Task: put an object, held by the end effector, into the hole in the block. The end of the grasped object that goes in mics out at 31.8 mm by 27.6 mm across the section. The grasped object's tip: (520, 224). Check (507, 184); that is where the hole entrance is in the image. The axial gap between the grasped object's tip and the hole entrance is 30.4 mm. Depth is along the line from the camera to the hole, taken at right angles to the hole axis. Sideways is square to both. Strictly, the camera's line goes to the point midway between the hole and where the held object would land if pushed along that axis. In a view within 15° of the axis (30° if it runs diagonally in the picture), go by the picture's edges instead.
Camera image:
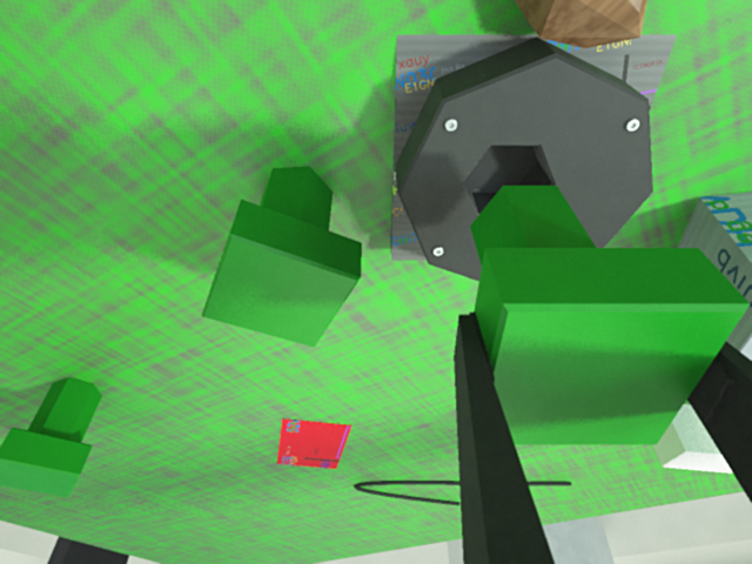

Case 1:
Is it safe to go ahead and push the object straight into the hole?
Not yet. Move the object 1.7 mm to the right and 2.9 mm further from the camera. Then guide it straight in.
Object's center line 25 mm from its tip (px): (542, 274)
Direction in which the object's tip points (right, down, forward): [0.00, -0.63, 0.78]
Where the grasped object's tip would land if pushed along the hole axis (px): (500, 180)
